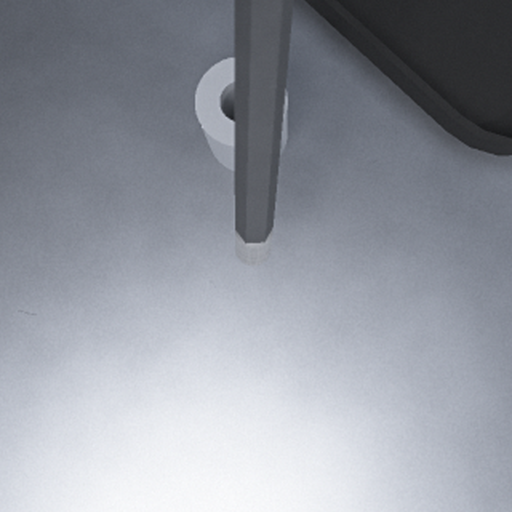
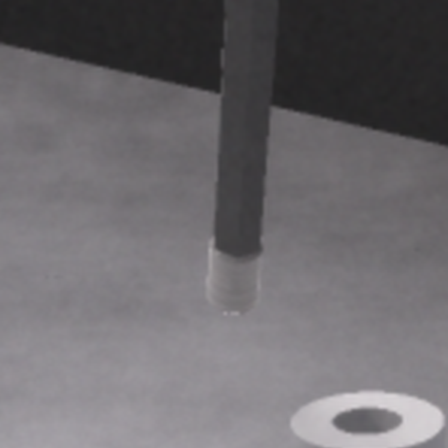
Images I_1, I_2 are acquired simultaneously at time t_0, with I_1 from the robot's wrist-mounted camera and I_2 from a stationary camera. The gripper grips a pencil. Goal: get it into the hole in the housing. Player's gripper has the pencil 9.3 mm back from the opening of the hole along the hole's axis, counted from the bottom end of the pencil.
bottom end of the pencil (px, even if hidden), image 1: [253, 250]
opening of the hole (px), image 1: [241, 101]
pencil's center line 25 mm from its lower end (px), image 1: [255, 204]
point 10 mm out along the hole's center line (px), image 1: [239, 91]
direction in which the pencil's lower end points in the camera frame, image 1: [-0.02, 0.47, 0.88]
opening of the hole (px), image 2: [367, 420]
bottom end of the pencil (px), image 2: [232, 301]
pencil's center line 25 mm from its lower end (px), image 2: [240, 184]
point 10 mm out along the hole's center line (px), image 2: [366, 363]
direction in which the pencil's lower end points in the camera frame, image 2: [-0.11, 0.66, 0.74]
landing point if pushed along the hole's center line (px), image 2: [235, 350]
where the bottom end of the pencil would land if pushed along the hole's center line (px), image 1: [254, 253]
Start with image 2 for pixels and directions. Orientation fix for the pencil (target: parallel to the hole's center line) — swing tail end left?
yes
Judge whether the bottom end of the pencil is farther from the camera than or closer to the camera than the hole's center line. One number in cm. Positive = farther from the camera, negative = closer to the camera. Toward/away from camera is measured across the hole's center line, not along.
3.55
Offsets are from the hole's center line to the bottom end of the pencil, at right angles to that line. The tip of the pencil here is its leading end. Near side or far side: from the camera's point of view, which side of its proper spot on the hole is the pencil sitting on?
Far side
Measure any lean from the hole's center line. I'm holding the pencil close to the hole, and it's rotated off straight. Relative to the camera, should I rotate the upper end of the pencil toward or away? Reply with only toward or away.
away
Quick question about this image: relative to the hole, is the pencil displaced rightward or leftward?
It's displaced leftward.
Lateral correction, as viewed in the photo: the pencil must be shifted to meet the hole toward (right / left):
Right
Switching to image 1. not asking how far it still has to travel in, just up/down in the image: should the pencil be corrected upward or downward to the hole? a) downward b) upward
b
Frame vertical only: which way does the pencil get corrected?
Toward the top
